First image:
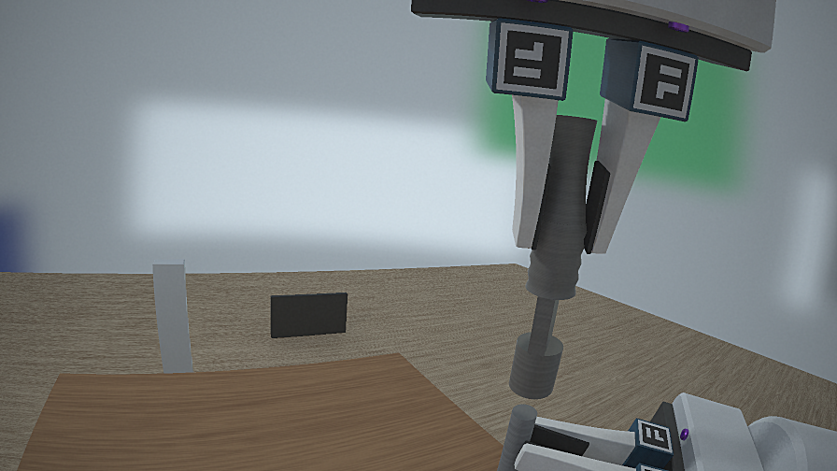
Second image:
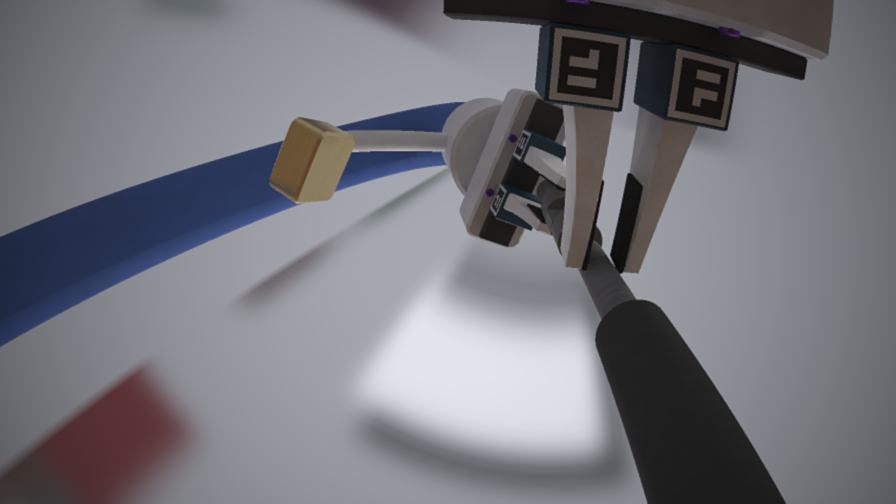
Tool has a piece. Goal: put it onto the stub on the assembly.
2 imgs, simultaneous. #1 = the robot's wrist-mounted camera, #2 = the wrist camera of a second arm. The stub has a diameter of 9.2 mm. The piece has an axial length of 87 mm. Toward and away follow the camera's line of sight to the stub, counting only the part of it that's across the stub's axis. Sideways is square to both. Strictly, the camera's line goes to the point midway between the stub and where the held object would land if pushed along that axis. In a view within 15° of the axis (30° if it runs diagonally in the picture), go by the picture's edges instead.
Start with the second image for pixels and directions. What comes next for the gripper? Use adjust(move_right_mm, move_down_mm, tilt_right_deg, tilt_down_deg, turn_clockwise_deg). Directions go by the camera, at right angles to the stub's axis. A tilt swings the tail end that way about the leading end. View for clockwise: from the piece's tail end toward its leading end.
adjust(0.1, -0.1, 0, 0, 0)
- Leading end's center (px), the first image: (530, 386)
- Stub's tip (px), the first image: (524, 412)
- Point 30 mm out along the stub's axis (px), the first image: (541, 340)
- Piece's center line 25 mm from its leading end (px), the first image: (544, 321)
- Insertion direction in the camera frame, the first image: [-0.05, 0.96, 0.27]
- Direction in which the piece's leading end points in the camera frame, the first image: [-0.05, 0.96, 0.27]
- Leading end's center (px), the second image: (580, 242)
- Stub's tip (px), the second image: (587, 254)
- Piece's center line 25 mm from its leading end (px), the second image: (568, 223)
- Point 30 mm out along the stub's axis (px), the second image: (571, 227)
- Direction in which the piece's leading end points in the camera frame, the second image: [-0.11, 0.32, -0.94]
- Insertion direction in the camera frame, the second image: [-0.11, 0.32, -0.94]
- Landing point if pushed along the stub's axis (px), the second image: (587, 254)
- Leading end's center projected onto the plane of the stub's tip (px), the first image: (524, 412)
